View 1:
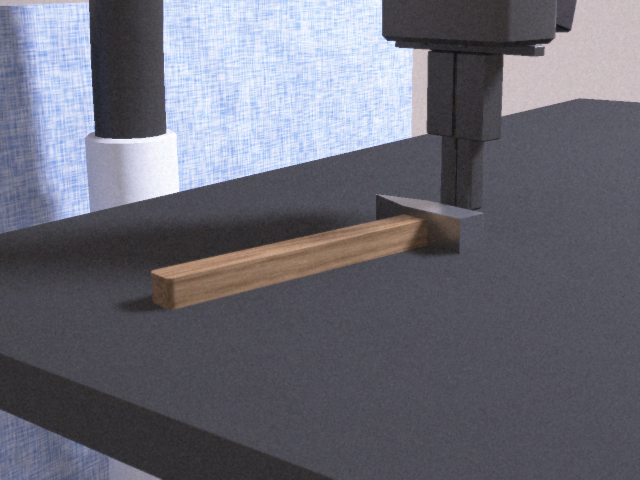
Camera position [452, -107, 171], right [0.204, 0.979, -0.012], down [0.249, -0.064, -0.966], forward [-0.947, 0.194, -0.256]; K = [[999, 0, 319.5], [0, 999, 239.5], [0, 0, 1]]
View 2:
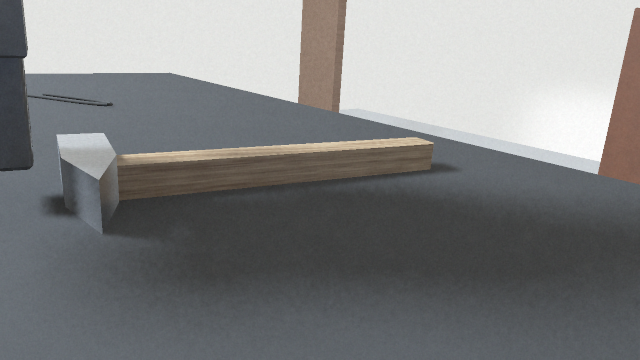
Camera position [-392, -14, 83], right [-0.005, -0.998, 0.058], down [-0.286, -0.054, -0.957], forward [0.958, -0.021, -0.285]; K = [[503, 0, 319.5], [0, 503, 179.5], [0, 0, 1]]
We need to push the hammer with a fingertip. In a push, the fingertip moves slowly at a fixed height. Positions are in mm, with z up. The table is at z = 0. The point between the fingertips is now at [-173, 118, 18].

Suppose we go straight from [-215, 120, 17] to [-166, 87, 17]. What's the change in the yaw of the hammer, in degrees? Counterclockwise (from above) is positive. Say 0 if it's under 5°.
0
